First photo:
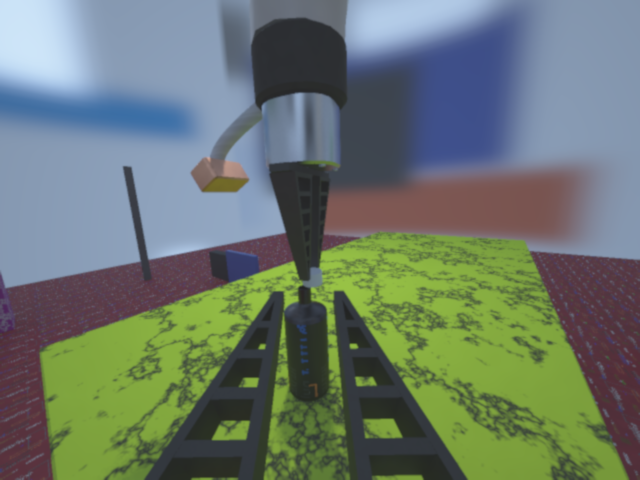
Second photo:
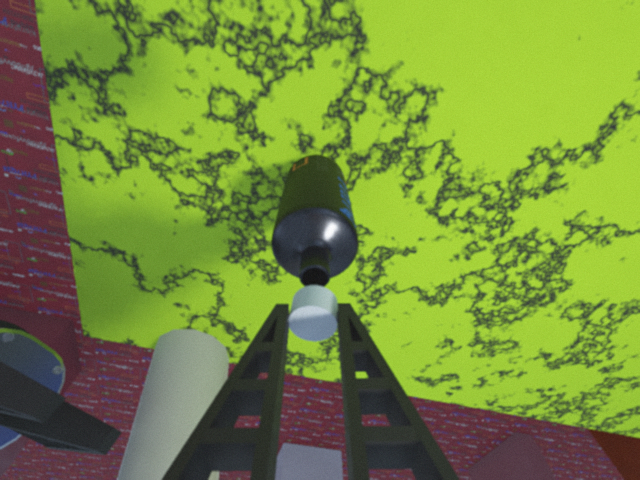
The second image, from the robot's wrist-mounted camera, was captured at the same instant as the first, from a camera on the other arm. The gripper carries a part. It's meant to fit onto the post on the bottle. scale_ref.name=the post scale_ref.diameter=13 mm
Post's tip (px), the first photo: (304, 287)
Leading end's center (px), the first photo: (312, 283)
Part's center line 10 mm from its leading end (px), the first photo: (311, 273)
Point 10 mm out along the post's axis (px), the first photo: (303, 277)
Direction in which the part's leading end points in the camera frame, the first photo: [0.09, 0.97, 0.25]
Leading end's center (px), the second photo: (315, 302)
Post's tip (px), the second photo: (314, 278)
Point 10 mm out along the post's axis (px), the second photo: (314, 294)
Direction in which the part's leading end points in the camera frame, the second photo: [0.06, -0.51, 0.86]
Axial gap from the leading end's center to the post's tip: 5 mm
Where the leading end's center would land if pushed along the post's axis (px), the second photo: (315, 294)
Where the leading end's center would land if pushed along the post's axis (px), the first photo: (313, 288)

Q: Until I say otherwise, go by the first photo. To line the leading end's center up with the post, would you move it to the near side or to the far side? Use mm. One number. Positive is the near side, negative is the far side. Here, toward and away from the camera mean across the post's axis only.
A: -4

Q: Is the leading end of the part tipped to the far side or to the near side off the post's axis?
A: Far side

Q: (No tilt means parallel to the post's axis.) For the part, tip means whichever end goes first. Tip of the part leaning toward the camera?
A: No
